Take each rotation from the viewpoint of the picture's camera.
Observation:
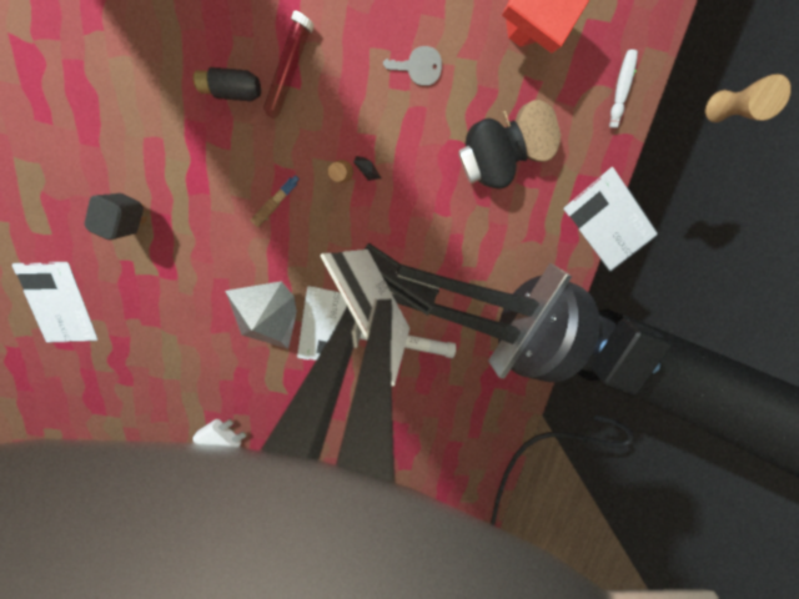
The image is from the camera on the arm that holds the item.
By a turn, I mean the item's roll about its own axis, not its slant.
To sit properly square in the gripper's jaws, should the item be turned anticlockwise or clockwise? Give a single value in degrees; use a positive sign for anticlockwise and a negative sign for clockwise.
-24
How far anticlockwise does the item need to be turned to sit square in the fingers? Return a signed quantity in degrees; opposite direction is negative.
-24
